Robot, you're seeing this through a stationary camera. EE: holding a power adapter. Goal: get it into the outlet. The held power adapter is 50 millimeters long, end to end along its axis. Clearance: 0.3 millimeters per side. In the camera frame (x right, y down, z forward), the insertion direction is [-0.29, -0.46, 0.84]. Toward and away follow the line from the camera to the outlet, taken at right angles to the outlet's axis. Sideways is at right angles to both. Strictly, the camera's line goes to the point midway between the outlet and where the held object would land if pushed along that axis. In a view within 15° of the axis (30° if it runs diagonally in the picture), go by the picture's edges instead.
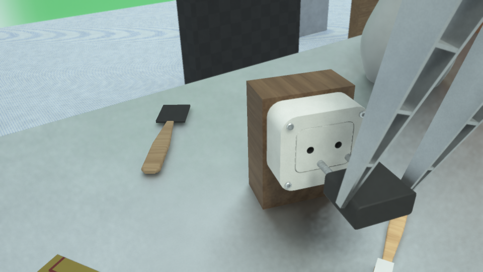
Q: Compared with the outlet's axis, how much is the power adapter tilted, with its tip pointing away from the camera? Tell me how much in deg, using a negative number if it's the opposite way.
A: -3
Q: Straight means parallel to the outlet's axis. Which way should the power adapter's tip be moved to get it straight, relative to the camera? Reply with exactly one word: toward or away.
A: away
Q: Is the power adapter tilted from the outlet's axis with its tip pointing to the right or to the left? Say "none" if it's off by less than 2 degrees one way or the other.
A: none
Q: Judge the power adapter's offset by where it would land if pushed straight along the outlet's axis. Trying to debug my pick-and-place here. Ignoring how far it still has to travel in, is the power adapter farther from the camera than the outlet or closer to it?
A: Farther
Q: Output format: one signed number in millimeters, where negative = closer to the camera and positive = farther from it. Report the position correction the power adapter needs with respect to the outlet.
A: -3.0
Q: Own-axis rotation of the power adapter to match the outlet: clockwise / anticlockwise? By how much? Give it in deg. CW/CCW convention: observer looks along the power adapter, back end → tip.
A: 0 degrees
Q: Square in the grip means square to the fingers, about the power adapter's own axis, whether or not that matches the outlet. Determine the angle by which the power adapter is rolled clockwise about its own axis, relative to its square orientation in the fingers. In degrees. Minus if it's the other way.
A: -19
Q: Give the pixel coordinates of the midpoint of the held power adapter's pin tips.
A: (333, 159)
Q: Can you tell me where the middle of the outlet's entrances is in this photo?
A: (324, 147)
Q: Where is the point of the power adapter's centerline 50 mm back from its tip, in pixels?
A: (386, 211)
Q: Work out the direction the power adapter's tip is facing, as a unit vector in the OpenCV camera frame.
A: [-0.34, -0.47, 0.81]
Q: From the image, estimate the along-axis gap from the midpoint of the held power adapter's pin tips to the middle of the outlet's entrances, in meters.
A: 0.0101 m
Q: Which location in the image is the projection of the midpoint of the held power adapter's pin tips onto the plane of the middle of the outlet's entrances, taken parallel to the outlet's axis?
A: (325, 151)
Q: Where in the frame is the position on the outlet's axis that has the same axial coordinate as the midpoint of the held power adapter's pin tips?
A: (332, 155)
